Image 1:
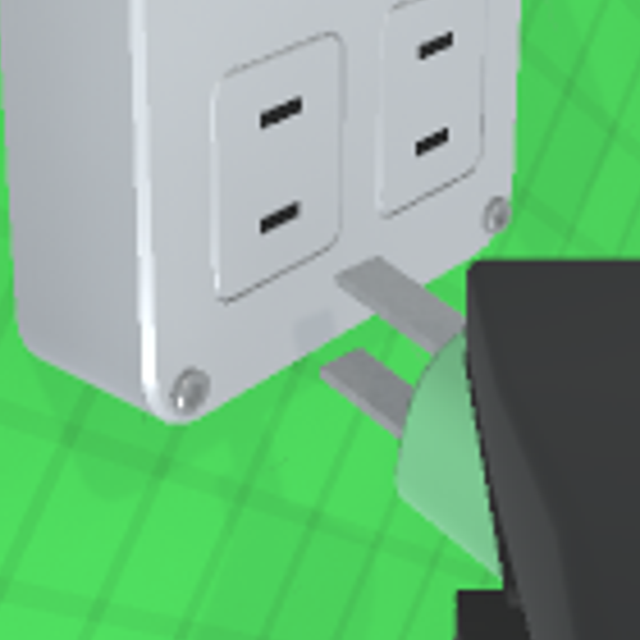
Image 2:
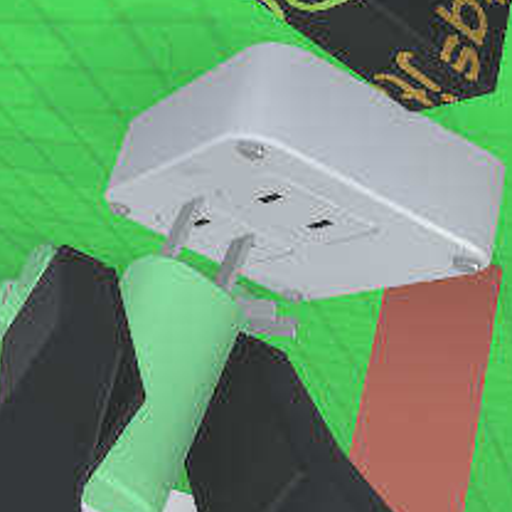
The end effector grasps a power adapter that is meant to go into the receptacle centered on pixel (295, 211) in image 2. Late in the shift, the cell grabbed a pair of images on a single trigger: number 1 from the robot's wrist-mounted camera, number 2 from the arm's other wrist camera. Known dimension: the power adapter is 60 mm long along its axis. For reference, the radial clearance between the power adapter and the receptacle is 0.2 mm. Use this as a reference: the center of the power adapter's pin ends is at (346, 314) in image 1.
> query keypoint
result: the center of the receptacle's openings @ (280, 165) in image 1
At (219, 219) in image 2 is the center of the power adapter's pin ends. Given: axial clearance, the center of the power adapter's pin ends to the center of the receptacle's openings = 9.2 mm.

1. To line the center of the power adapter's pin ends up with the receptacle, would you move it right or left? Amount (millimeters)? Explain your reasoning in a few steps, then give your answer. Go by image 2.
Tip at (219, 219), receptacle at (295, 211)
Gap along the axis ≈ 9.2 mm
Pushed straight in, it lands at (231, 179)
Its miss has a component of 70.1 px left
Scale that way ≈ 5.0 px/mm
Offset = 70.1 / 5.0 = 14.0 mm
Final answer: 14.0 mm right
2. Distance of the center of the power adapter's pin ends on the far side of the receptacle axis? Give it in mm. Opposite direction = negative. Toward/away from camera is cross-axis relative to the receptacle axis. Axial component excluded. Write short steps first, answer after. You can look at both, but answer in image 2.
Image 2: tip at (219, 219), receptacle at (295, 211)
Image 1: tip at (346, 314), receptacle at (280, 165)
Let g be the gap along the axis, d the offset away from image 2's camera, and s the offset to the right in image 2
s ≈ -14.0 mm
In image 2 it looks 5.6 mm out along the axis: 0.92 g + 0.39 d + 0.01 s = 5.6
In image 1 it looks 13.2 mm across the axis (down is positive): -0.86 d - 0.52 s = 13.2
Solving: g = 9.2 mm, d = -6.9 mm
Final answer: -6.9
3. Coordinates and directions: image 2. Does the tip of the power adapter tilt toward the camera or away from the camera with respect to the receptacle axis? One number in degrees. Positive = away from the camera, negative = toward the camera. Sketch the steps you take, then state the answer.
If it were straight, the power adapter would be seen about 69° from end-on
It's seen about 59° from end-on
Its back end leans 69 - 59 = 10° toward the camera, so its tip points away from the camera
Final answer: 10
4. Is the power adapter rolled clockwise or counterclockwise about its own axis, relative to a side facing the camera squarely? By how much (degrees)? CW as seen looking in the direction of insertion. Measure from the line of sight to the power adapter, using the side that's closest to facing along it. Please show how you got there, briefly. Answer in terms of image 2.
Across its tip, its midline runs from (192, 198) to (246, 239)
Square to the camera, that would run from (187, 203) to (252, 234)
So it's rolled about 22° clockwise
Final answer: 22° clockwise
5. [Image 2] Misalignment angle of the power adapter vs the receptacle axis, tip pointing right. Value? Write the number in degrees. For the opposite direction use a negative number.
7
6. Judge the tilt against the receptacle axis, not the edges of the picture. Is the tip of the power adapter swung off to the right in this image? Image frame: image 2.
Yes.
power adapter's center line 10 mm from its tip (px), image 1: (410, 362)
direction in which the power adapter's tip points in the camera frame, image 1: [-0.67, -0.42, 0.61]
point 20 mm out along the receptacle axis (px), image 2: (271, 300)
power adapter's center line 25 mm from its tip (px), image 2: (171, 321)
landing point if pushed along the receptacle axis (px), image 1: (284, 289)
